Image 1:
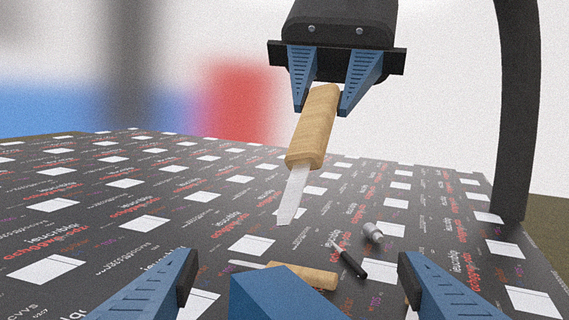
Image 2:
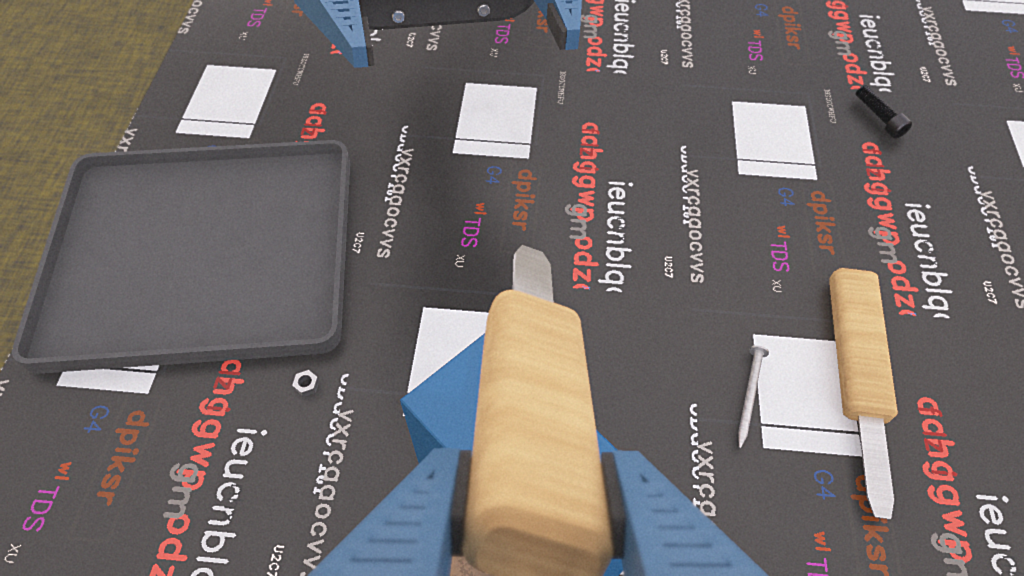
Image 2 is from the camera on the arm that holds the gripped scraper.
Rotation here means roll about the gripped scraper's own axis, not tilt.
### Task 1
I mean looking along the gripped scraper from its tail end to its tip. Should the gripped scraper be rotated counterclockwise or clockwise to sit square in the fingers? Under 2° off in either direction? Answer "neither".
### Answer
Counterclockwise
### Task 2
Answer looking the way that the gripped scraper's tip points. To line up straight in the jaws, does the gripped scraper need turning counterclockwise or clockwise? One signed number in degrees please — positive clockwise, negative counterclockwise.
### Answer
-20
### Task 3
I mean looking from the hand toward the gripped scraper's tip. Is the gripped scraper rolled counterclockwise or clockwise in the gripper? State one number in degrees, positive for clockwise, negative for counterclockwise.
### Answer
+20
